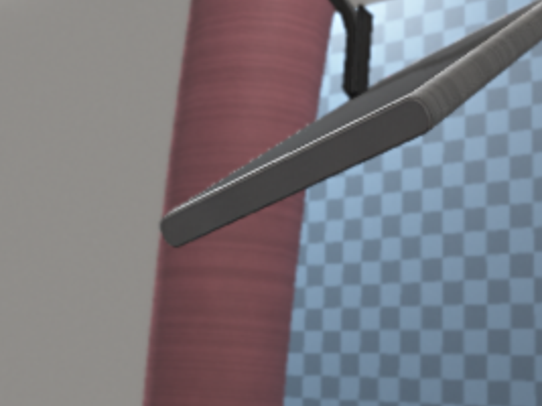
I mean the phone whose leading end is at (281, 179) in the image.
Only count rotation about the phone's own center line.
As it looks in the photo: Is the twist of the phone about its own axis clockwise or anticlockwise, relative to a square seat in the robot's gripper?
Anticlockwise
